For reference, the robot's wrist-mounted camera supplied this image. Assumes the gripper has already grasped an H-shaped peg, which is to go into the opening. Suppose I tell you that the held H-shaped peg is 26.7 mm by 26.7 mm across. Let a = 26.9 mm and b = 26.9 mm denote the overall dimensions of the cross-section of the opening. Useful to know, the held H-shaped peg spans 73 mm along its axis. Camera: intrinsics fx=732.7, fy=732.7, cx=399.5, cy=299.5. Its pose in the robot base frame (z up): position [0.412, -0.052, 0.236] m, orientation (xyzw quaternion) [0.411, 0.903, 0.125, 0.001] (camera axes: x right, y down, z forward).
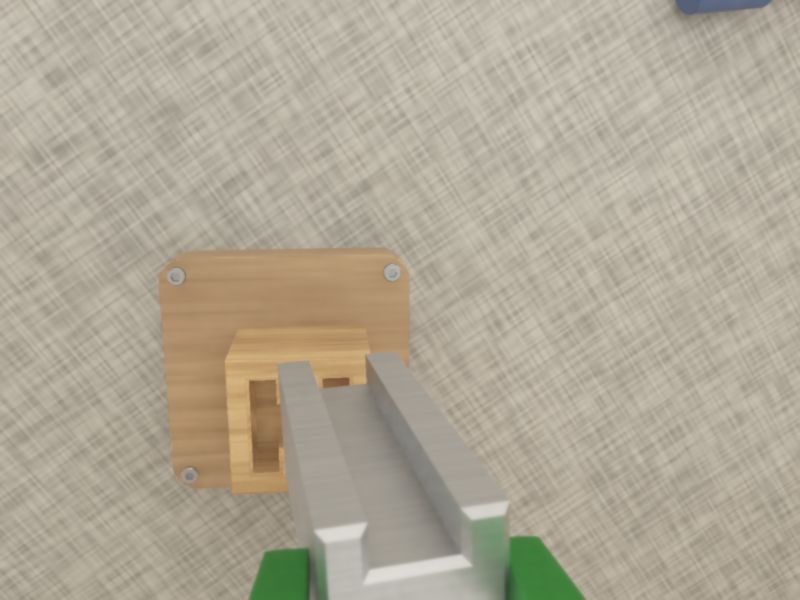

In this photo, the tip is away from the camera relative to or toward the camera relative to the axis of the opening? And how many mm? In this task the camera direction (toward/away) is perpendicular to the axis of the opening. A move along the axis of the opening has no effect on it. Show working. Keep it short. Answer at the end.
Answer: Tip at [339, 411], opening at [300, 427]
Gap along the axis ≈ 29.8 mm
Pushed straight in, it lands at [337, 369]
Its miss has a component of 57.6 px toward the camera
Scale that way ≈ 3.49 px/mm
Offset = 57.6 / 3.49 = 16.5 mm
=> 16.5 mm toward
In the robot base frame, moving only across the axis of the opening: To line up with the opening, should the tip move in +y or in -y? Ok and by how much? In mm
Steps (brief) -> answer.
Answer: Move right ≈ -9.6 mm, along [-0.63, 0.77, 0.00]
Move away from the camera ≈ 16.5 mm, along [0.77, 0.63, 0.00]
y: -9.6 × 0.77 + 16.5 × 0.63 = 3.0 mm
=> 3.0 mm +y
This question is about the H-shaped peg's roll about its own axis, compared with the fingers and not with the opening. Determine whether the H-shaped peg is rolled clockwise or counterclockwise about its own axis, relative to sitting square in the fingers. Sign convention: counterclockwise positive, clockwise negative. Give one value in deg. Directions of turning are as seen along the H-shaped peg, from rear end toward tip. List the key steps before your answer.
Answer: Across its tip, its midline runs from [286, 417] to [391, 404]
Square in the fingers, that would run from [286, 415] to [391, 406]
So it's rolled about 2° counterclockwise
=> 2
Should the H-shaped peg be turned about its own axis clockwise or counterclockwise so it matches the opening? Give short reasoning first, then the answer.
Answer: Across its tip, its midline runs from [286, 417] to [391, 404]
Matched to the opening, that would run from [286, 415] to [391, 406]
So it's rolled about 2° counterclockwise
=> clockwise
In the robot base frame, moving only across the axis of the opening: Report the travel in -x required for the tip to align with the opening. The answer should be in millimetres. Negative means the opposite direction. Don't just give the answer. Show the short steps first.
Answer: Move right ≈ -9.6 mm, along [-0.63, 0.77, 0.00]
Move away from the camera ≈ 16.5 mm, along [0.77, 0.63, 0.00]
x: -9.6 × -0.63 + 16.5 × 0.77 = 18.8 mm
=> -18.8
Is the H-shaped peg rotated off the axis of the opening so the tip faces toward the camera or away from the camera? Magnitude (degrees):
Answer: 0°
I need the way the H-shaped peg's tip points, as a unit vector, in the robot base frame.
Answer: [0.08, -0.09, -0.99]
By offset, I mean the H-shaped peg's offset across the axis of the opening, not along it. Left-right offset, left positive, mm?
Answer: -9.6 mm
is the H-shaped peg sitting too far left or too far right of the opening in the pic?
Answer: too far right
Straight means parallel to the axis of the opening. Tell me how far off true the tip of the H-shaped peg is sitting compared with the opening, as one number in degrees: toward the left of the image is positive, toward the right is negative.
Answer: 7°
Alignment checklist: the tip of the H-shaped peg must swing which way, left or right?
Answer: right
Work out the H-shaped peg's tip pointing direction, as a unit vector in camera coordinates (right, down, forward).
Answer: [-0.23, -0.22, 0.95]
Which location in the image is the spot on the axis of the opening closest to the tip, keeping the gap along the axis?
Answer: [296, 477]
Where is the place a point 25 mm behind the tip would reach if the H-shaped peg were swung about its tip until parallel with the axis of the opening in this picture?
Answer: [342, 458]
